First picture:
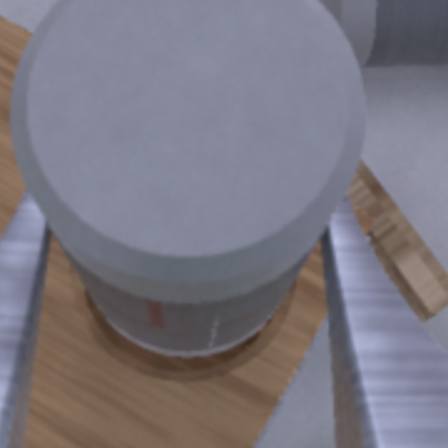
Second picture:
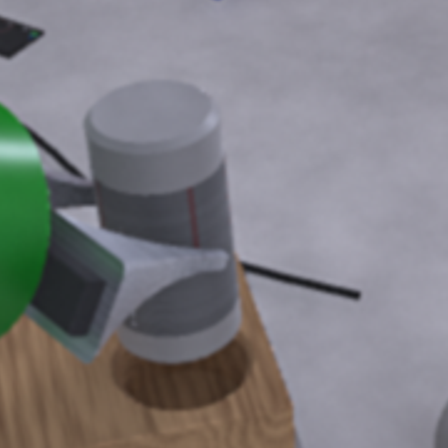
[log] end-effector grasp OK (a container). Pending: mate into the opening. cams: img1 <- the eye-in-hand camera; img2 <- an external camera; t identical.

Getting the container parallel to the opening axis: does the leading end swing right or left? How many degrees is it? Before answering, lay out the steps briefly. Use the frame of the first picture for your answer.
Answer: Leading end at [188, 254]
50 mm back along its center line: [188, 161]
If it were straight, that would be at [214, 163]
The difference has a component of 25.9 px left
At about 8.82 px/mm, that's 25.9 / 8.82 = 2.9 mm
Its top leans asin(2.9 / 50) = 3° that way, so its leading end points right
Answer: 3° left
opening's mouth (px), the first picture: [184, 268]
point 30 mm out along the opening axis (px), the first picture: [195, 229]
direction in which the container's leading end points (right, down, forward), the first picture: [0.13, 0.38, 0.92]
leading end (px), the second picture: [179, 327]
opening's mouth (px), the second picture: [182, 360]
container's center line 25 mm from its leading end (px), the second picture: [170, 254]
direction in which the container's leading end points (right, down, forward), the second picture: [0.02, 0.82, 0.58]
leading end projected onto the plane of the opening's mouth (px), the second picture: [182, 360]
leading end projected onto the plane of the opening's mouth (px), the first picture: [184, 268]

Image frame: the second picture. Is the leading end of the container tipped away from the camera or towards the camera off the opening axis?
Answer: towards

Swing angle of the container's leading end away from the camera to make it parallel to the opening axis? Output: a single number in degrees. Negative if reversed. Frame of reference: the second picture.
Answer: 3

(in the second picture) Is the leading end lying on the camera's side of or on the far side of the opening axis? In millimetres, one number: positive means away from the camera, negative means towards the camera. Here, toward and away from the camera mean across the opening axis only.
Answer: 0.0
